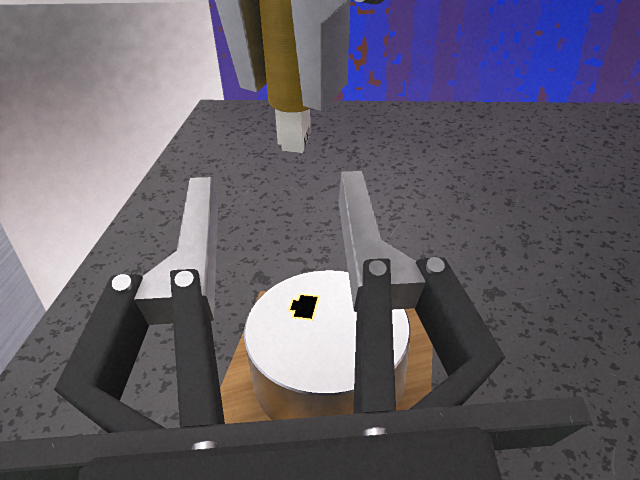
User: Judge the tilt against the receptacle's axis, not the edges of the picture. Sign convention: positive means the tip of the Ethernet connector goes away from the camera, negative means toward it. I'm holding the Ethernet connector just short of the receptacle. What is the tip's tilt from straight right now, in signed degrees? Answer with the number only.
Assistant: 6

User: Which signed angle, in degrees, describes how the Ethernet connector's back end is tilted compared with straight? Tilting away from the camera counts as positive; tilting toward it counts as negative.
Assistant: -6°

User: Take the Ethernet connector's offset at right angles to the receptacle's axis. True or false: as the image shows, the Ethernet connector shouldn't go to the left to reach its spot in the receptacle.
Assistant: False

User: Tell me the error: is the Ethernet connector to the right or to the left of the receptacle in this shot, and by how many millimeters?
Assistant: To the right, 1.0 millimeters

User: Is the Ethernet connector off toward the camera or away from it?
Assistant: away

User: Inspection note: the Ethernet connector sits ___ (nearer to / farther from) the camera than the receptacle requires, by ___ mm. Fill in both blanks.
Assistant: Farther from, 2.7 mm

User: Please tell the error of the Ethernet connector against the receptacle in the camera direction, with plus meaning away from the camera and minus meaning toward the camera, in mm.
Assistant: +2.7 mm
